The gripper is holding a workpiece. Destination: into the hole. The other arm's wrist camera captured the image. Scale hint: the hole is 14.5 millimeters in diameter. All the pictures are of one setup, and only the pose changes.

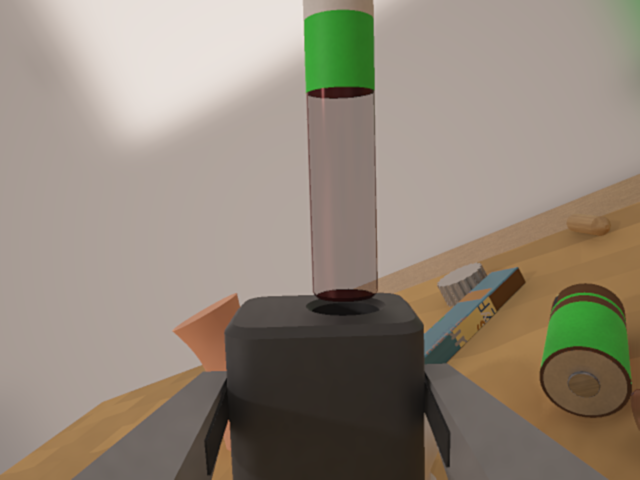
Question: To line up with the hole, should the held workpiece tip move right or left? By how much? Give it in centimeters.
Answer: 0.00 cm

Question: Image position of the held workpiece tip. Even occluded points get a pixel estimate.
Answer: (345, 295)

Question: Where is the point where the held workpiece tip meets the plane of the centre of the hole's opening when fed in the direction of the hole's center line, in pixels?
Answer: (345, 305)

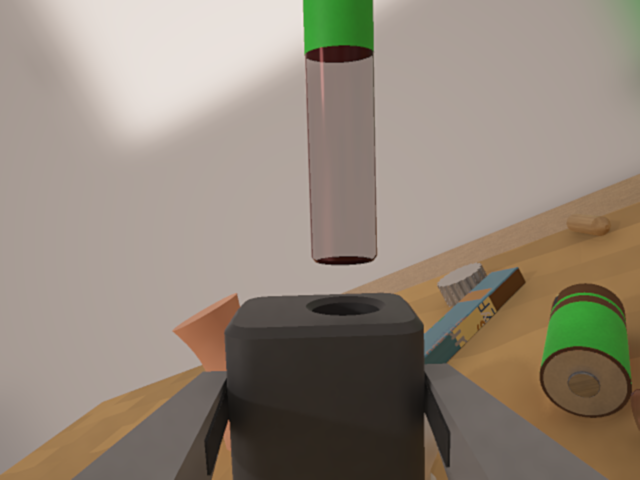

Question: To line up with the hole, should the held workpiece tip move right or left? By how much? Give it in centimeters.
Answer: 0.00 cm

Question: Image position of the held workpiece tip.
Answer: (344, 260)

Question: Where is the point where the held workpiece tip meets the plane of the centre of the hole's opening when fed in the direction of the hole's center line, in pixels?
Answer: (345, 305)

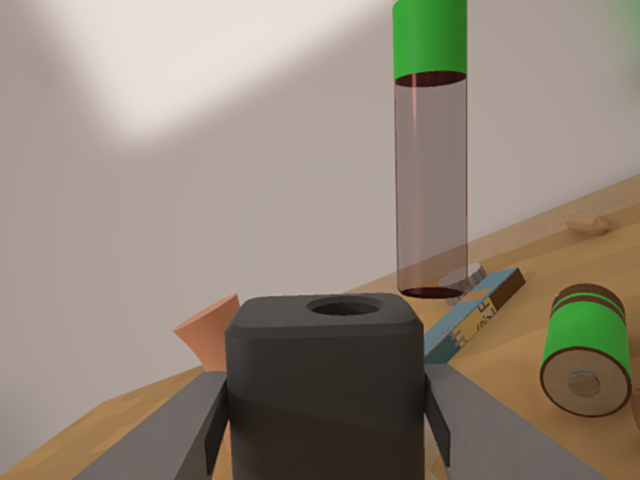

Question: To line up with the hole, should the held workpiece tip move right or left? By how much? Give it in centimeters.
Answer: Left, 1.77 cm

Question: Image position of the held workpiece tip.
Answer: (431, 292)

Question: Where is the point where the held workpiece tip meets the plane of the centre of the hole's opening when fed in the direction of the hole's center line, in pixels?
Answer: (431, 309)
